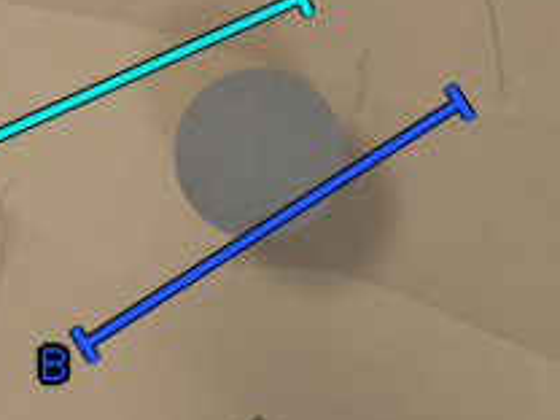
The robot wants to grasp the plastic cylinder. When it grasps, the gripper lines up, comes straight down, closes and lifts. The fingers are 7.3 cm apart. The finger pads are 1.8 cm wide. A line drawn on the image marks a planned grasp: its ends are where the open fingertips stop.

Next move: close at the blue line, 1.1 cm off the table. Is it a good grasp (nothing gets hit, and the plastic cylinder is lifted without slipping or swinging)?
Yes
